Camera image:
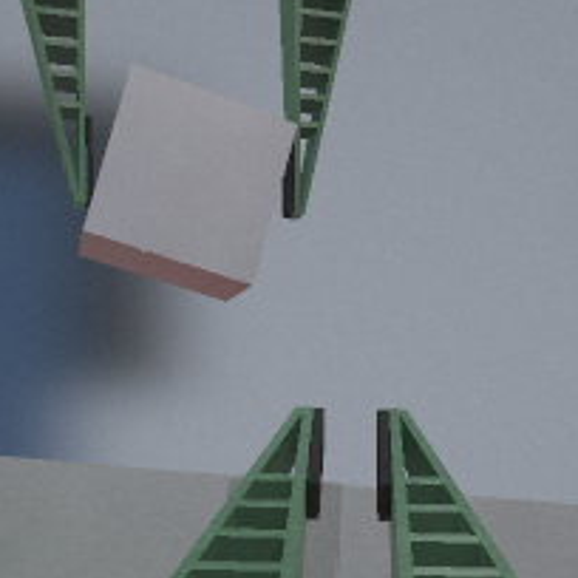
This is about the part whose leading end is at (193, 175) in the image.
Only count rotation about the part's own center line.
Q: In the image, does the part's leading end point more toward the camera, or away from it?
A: Toward
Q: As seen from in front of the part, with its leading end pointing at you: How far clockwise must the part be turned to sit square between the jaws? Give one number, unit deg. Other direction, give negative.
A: -16
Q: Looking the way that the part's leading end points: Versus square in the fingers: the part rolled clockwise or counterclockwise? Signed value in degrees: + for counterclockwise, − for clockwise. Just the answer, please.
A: +16
